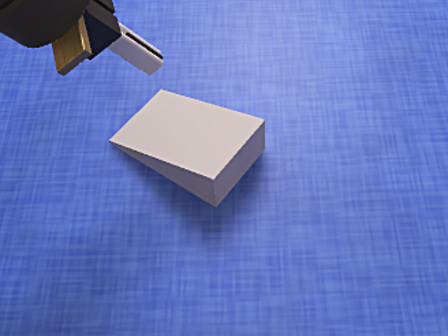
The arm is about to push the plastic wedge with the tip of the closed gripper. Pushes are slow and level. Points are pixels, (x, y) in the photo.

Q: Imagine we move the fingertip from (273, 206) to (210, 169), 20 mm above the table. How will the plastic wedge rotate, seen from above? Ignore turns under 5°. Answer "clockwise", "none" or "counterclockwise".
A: clockwise
